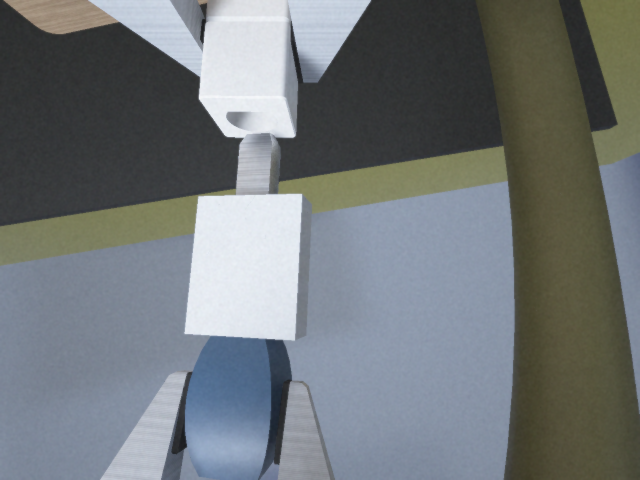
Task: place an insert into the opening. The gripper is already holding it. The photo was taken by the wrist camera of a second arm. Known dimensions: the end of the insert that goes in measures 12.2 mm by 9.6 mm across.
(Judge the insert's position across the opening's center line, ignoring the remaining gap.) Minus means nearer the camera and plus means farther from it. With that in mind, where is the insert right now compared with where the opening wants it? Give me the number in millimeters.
+9.6 mm
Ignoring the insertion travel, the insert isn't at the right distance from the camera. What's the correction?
Bring it closer to the camera.
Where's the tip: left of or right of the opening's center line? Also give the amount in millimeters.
Right, 2.8 mm
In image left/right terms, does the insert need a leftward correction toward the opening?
Yes
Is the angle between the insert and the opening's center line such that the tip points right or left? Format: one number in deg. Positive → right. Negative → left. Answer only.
+1
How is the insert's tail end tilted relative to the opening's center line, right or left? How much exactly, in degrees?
Left, 1°
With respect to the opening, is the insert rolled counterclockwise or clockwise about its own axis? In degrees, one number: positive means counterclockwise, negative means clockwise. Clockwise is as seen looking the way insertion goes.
+10
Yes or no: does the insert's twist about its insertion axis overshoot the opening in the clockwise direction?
No
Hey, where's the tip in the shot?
(261, 137)
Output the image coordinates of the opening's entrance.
(252, 120)
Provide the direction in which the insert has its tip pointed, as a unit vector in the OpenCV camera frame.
[0.03, -0.99, 0.17]
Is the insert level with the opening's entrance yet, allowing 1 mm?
Yes
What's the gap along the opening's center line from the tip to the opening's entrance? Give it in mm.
0.2 mm
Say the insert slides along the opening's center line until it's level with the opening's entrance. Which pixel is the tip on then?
(261, 136)
